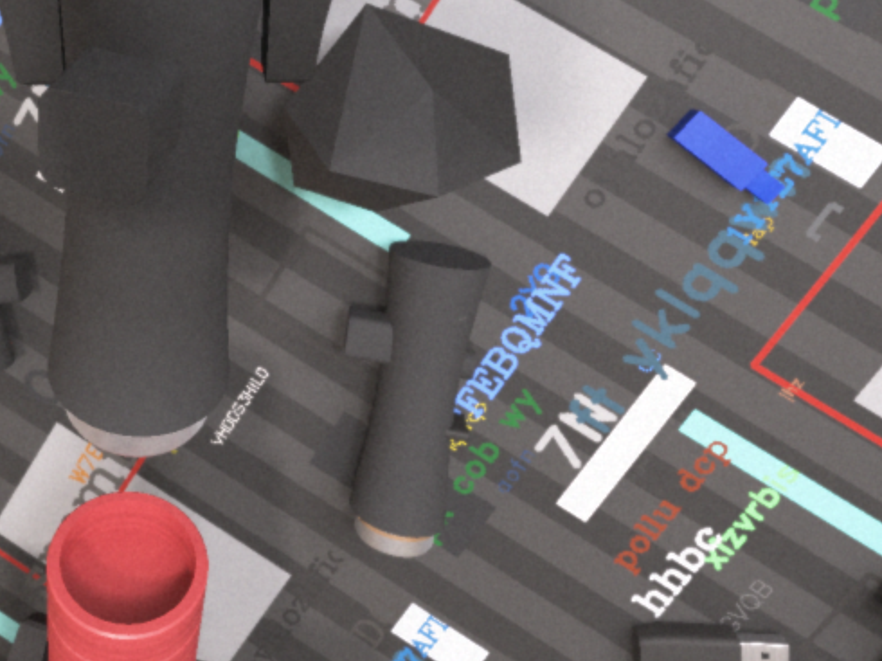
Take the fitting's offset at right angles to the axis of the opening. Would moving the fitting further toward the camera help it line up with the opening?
Yes
